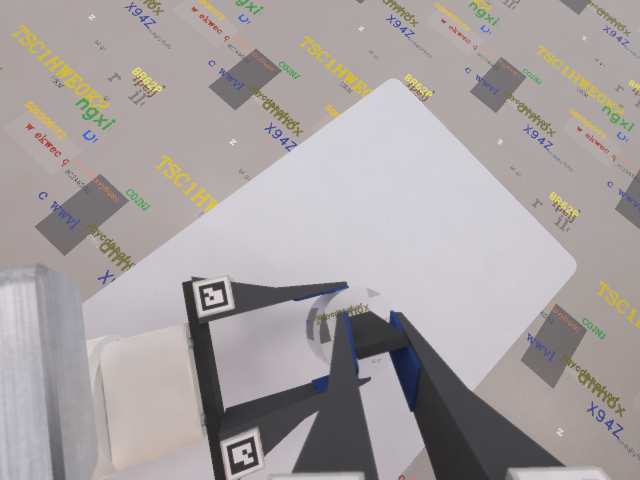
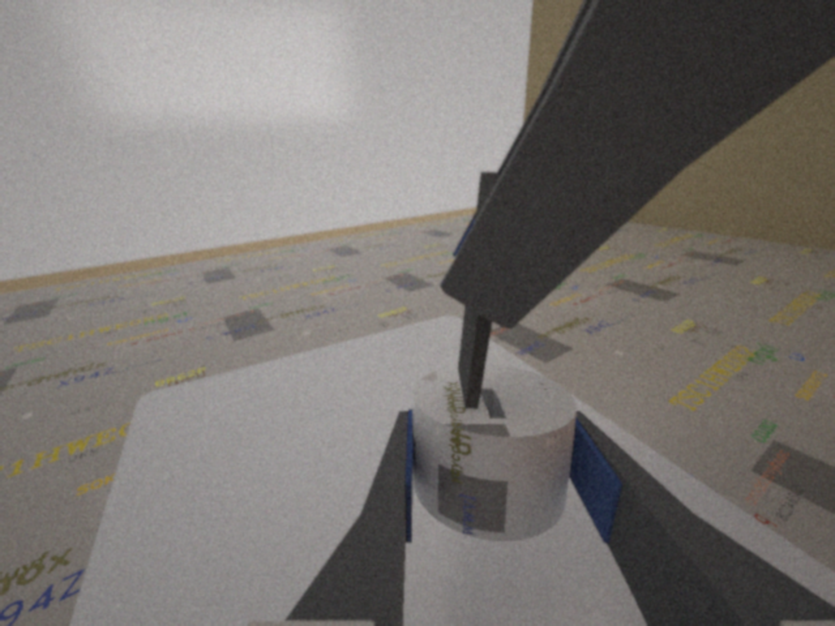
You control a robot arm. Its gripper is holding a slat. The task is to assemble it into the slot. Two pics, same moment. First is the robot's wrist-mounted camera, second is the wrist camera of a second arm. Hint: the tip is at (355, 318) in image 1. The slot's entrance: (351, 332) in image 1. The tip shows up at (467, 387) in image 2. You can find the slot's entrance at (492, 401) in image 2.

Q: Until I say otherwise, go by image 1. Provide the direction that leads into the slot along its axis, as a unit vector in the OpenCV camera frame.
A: [-0.30, 0.21, 0.93]
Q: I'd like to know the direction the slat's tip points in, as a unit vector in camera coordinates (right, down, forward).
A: [-0.02, 0.12, 0.99]
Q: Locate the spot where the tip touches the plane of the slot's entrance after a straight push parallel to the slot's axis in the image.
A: (353, 318)
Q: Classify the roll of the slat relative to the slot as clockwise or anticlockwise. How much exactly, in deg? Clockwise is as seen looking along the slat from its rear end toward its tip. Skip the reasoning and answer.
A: Anticlockwise, 1°
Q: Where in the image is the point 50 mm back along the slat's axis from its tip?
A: (377, 341)
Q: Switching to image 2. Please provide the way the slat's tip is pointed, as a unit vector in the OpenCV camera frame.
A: [-0.04, 0.86, 0.50]
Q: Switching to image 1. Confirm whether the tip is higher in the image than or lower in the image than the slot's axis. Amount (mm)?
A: Higher, 7 mm
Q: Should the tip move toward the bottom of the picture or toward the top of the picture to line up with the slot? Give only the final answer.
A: Down
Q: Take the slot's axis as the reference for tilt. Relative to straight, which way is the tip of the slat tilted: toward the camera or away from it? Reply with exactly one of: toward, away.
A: away
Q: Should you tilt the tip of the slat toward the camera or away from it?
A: toward
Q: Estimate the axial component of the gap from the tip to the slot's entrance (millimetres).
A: 3 mm
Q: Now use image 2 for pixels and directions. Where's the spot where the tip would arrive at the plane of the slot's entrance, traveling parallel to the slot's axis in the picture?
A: (466, 396)
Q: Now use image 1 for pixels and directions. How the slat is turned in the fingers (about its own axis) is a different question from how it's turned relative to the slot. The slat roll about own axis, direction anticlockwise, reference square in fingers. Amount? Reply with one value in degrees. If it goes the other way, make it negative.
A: 14
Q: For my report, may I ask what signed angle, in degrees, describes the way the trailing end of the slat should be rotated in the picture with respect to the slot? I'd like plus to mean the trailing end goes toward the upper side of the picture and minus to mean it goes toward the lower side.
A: +9°
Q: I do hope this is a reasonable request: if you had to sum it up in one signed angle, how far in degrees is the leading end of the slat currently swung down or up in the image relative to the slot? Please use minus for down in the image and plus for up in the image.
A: +9°
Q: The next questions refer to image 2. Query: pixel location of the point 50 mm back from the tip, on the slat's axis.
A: (491, 212)
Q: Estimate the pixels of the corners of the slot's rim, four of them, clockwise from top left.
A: (479, 388), (493, 388), (507, 417), (490, 417)
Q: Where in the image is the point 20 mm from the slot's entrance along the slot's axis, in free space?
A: (495, 332)
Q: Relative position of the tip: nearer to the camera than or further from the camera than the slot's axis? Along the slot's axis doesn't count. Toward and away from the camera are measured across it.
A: Further
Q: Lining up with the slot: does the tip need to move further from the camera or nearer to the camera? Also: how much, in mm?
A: Nearer, 2 mm
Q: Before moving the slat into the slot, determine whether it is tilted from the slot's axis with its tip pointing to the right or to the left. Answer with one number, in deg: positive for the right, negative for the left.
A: -5
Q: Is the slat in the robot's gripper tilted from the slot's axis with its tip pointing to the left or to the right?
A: Left
